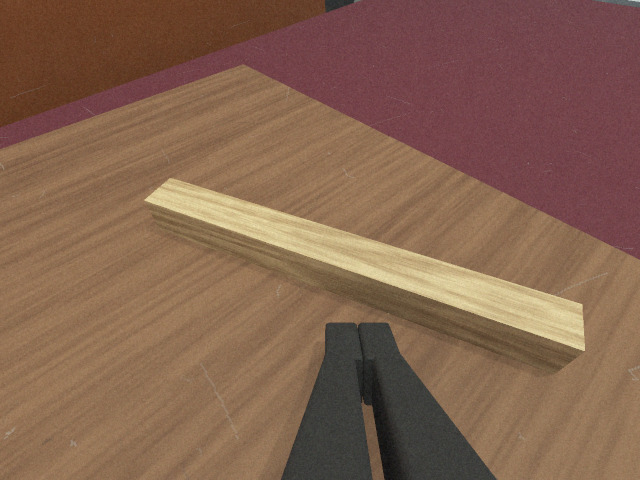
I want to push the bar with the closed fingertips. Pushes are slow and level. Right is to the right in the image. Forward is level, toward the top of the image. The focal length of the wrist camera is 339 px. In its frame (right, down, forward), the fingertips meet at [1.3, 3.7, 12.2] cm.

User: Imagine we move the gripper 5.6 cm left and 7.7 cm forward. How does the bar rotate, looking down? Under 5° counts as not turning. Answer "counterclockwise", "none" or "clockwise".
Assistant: clockwise

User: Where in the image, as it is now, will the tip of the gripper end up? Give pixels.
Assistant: [237, 202]

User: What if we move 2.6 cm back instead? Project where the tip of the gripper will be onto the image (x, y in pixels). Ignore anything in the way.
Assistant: [363, 422]

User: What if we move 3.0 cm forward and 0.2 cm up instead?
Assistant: [352, 272]

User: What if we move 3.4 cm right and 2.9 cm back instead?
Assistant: [475, 431]
